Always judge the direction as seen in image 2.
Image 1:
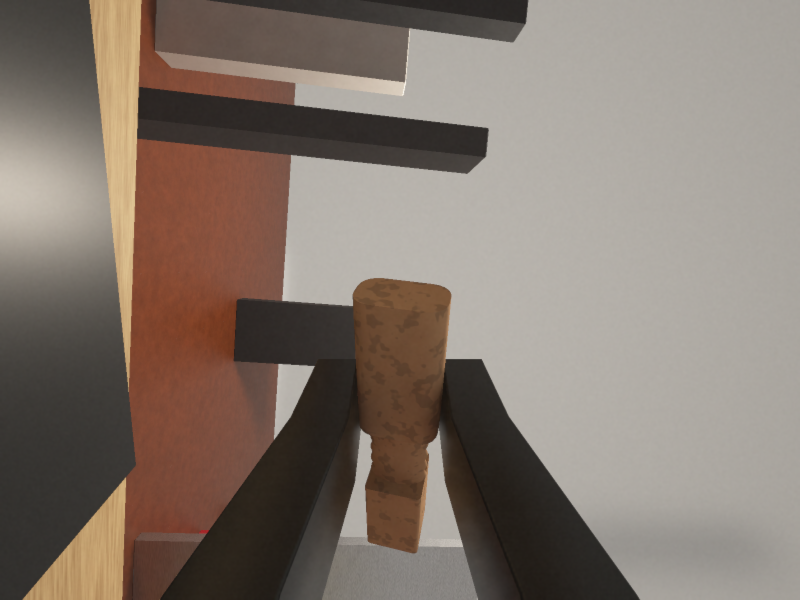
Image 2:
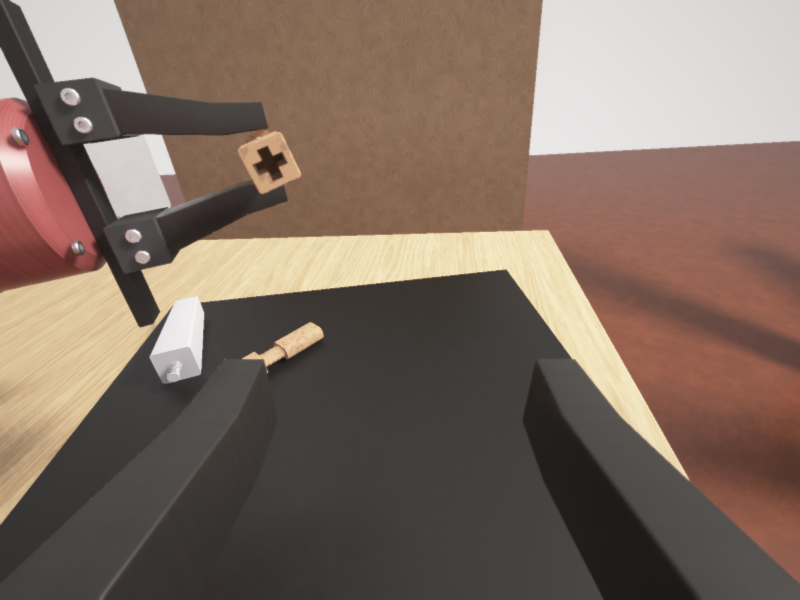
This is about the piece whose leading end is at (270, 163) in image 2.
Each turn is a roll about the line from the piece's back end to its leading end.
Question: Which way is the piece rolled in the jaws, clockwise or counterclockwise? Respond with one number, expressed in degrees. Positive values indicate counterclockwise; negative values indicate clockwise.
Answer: 13
